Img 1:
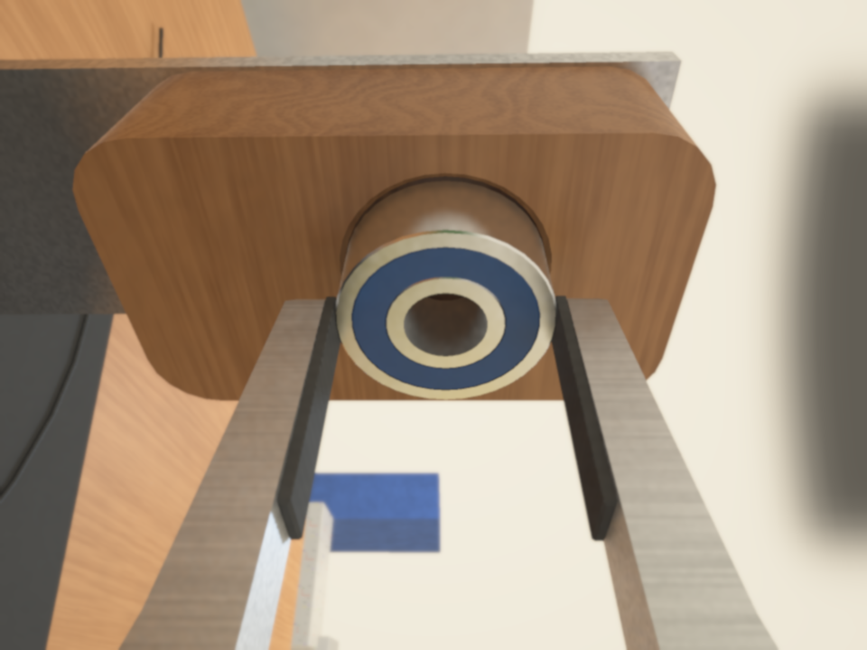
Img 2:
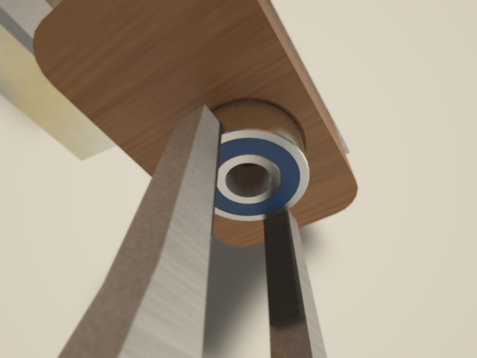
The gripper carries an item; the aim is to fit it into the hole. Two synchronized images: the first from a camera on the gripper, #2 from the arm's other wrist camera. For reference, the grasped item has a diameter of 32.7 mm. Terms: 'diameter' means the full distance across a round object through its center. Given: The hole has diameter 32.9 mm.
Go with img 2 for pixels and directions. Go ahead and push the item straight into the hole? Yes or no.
Yes. It's lined up and straight, so push it straight in.
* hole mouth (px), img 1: (445, 270)
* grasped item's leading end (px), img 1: (445, 271)
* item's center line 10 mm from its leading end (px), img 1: (445, 310)
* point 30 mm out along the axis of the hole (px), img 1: (445, 408)
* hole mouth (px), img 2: (247, 150)
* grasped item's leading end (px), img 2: (247, 150)
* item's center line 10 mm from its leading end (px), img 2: (248, 171)
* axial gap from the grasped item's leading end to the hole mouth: 0.2 mm
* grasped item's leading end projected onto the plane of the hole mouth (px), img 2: (247, 150)
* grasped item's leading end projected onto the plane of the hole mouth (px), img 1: (445, 270)
